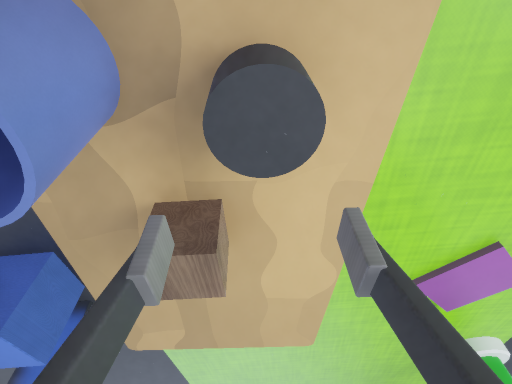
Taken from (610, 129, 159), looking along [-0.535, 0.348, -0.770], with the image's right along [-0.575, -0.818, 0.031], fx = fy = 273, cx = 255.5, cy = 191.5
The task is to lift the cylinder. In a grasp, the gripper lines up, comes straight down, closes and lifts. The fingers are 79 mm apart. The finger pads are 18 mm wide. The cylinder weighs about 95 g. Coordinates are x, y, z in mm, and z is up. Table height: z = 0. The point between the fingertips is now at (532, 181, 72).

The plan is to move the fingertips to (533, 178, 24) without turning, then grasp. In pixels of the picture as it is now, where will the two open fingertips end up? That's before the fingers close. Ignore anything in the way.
(189, 166) and (322, 161)

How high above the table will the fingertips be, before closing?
24 mm

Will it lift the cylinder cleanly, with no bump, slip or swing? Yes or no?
No
